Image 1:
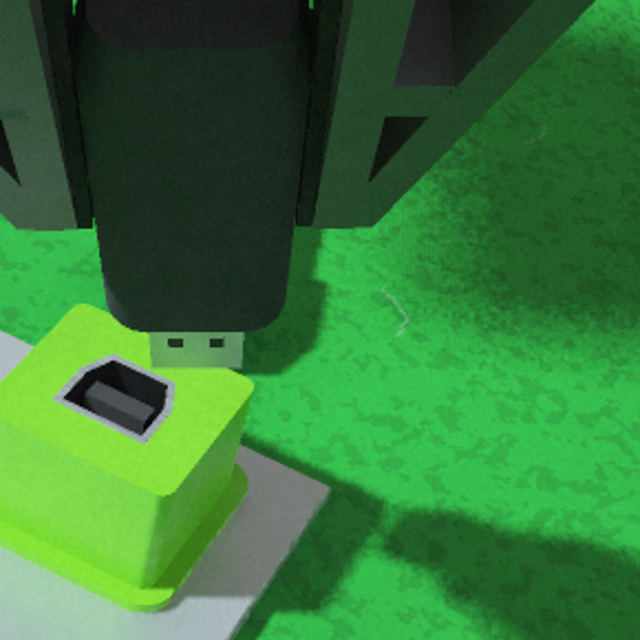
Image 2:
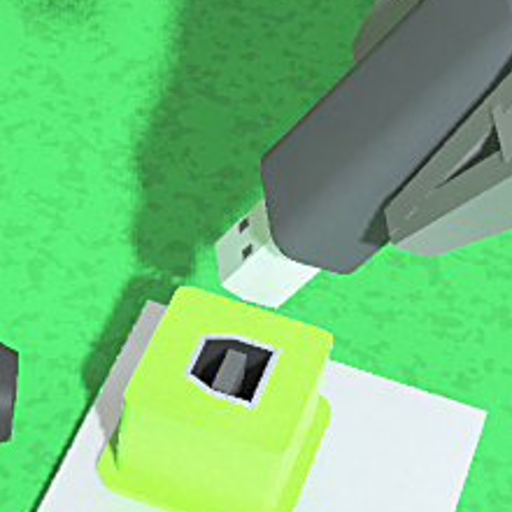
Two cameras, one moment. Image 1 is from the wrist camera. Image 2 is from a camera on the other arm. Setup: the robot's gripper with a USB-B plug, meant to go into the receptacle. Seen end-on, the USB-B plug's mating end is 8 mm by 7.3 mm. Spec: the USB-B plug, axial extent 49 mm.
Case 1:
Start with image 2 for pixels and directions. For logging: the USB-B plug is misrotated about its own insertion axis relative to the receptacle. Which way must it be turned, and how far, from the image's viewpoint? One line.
clockwise 29.2 degrees
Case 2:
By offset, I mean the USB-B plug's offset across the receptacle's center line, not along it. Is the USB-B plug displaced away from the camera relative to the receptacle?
Yes
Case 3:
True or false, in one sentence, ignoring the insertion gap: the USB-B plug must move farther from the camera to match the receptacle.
False, it must not move farther from the camera.
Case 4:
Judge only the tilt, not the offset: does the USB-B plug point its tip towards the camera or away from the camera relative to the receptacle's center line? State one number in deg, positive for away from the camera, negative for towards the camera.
1.9
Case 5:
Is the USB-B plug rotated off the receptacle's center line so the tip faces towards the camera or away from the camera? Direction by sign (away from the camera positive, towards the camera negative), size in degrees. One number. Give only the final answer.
1.9
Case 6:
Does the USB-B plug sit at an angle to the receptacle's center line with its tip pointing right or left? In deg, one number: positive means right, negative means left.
-27.4
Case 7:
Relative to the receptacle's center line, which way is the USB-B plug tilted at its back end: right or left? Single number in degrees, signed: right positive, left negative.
27.4
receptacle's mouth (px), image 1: [121, 394]
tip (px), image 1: [196, 331]
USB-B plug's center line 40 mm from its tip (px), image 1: [193, 69]
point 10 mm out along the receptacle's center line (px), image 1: [135, 311]
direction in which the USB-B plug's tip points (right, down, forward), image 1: [0.01, 0.23, 0.97]
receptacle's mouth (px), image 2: [230, 366]
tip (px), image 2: [243, 272]
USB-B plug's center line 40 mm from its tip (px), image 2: [477, 59]
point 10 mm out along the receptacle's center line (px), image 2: [241, 306]
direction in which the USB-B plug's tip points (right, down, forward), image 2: [-0.49, 0.48, 0.72]
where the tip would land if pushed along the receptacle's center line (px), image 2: [233, 330]
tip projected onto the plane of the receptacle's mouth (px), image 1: [179, 410]
